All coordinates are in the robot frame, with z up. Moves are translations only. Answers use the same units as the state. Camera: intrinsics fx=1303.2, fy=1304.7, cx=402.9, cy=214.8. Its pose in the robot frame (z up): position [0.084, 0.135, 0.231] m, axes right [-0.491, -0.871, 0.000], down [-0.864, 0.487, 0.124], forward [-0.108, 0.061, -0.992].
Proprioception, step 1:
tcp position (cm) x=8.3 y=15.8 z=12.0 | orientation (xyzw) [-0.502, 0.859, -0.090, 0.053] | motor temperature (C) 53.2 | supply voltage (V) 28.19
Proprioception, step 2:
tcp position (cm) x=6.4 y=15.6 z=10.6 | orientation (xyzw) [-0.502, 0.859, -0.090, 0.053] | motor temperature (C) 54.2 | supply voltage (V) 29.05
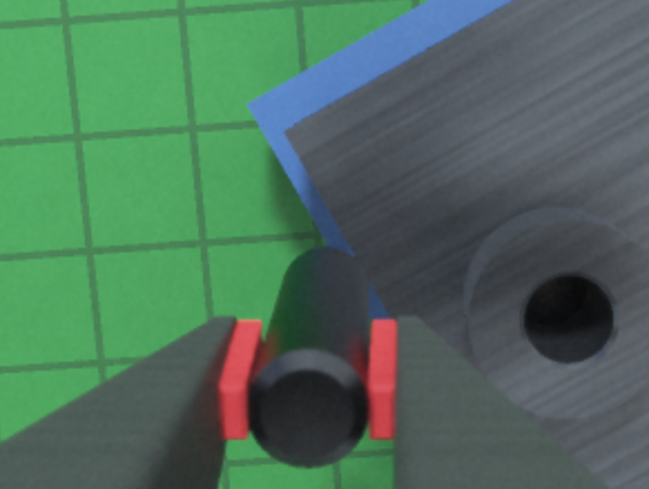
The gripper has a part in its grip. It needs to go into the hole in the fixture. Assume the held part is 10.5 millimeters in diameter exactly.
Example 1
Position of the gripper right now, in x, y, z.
x=6.4 y=15.6 z=10.6

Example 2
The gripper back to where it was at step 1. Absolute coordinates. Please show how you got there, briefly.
Now at x=6.4 y=15.6 z=10.6
Move by x=1.9 y=0.2 z=1.4
x: 6.4 + 1.9 = 8.3
y: 15.6 + 0.2 = 15.8
z: 10.6 + 1.4 = 12.0
=> x=8.3 y=15.8 z=12.0
